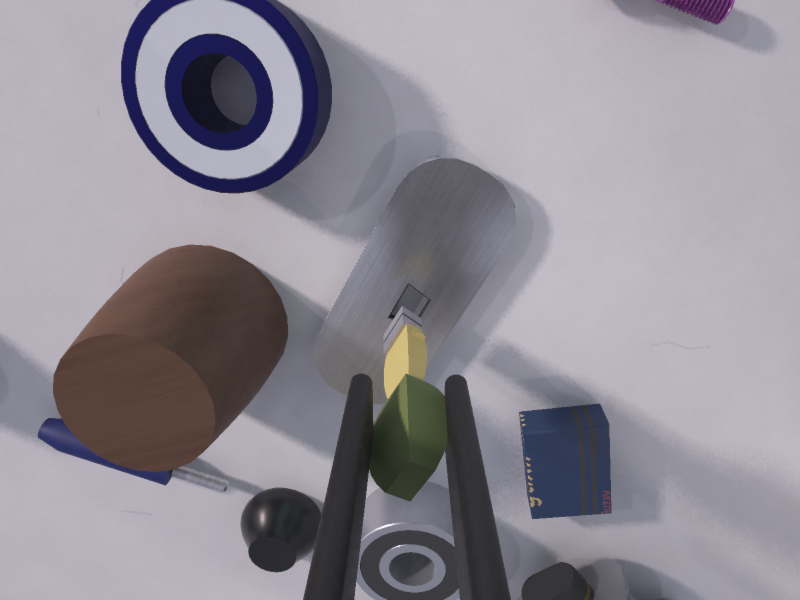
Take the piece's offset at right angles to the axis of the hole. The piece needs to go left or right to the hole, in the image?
Right
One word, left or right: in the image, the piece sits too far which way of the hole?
left
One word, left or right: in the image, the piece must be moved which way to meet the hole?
right
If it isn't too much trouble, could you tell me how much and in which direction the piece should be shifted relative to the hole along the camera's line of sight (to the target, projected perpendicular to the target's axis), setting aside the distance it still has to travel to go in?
1 mm toward the camera
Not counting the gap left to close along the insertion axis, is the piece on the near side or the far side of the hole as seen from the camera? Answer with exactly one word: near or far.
far
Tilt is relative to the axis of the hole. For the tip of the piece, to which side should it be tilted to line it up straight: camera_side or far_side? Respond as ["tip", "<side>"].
["tip", "far_side"]
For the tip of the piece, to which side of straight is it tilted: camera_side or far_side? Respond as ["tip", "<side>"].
["tip", "camera_side"]
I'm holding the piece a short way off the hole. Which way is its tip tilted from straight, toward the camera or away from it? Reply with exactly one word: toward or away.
toward
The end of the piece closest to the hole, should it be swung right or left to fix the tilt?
It should be swung right.
